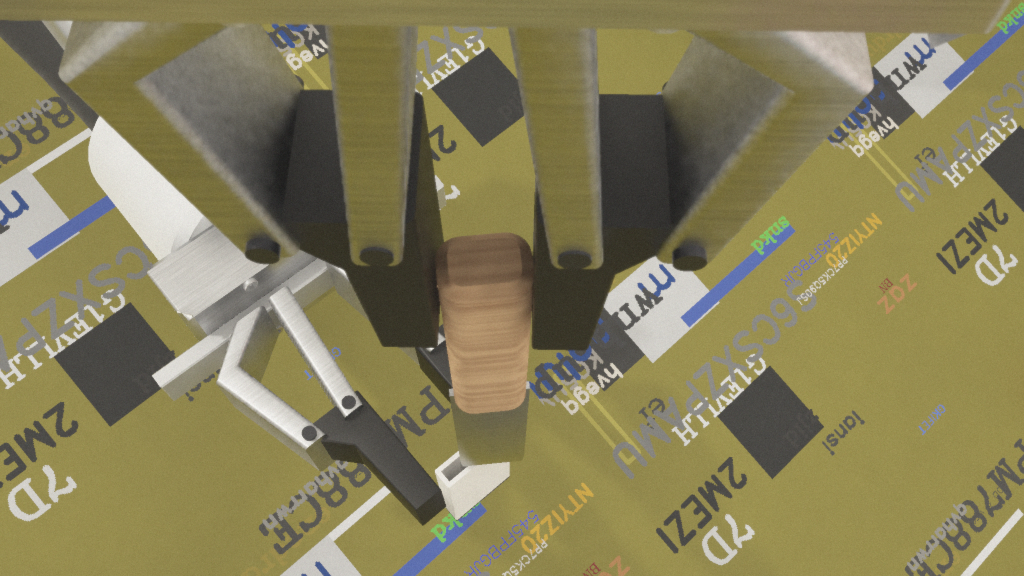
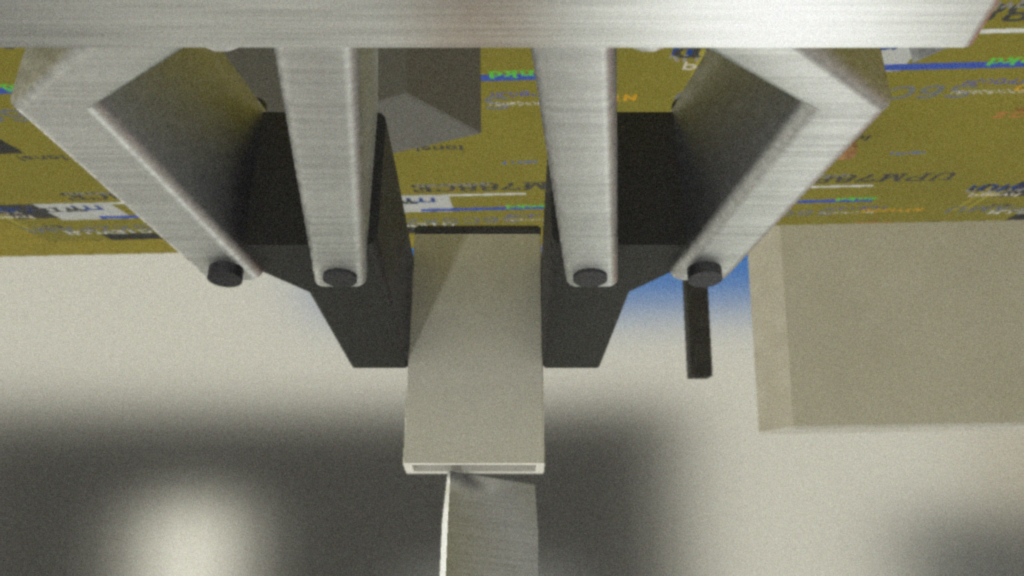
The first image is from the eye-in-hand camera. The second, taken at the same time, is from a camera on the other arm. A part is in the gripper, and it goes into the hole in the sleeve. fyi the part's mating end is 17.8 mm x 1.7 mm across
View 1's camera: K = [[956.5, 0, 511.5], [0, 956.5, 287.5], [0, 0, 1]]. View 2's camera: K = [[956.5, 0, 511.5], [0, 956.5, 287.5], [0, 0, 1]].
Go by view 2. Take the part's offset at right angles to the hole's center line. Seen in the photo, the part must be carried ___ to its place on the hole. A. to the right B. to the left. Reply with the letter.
B
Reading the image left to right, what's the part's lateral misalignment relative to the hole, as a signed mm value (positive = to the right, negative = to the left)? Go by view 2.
+3 mm
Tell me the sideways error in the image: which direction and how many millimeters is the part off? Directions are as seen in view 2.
Right, 3 mm
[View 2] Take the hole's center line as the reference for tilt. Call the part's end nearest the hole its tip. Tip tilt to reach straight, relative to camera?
2° away from the camera.
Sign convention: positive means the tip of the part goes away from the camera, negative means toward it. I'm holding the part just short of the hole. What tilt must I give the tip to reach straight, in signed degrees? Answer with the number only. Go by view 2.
2
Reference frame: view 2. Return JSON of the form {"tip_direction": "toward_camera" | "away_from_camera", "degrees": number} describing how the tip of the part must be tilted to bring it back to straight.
{"tip_direction": "away_from_camera", "degrees": 2}
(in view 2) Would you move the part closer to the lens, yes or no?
Yes
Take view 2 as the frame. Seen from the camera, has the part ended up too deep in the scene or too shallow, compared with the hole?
Too deep
